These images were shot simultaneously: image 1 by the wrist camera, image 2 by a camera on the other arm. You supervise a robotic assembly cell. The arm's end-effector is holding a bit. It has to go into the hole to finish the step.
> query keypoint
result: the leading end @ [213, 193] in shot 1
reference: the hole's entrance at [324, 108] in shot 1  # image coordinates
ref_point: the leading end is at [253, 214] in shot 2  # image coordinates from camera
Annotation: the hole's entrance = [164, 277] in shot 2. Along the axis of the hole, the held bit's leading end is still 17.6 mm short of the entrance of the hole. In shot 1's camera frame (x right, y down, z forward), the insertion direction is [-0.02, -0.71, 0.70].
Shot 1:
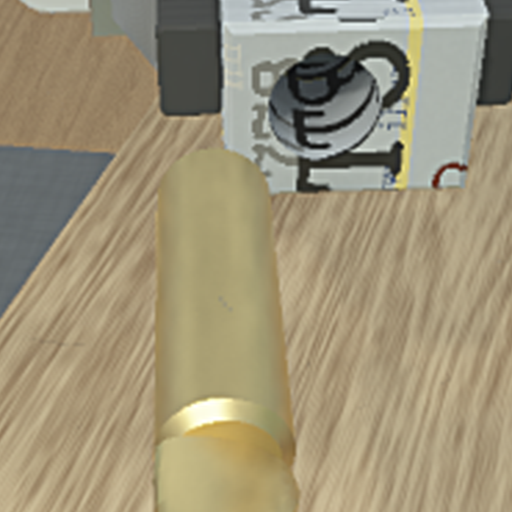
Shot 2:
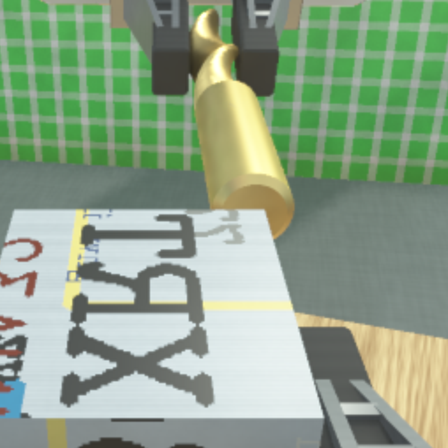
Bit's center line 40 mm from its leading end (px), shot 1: [224, 437]
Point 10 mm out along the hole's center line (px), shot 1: [332, 150]
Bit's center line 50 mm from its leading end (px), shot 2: [223, 96]
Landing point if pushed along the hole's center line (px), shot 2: [270, 279]
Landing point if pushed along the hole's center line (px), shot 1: [210, 114]

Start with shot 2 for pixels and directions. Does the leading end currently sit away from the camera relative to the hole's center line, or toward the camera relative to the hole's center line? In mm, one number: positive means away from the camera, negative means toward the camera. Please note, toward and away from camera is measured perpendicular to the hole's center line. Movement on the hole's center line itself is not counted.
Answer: 3

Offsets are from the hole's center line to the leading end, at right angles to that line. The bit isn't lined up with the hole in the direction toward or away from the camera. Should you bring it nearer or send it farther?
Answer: Nearer

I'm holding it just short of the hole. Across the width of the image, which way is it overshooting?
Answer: To the right.
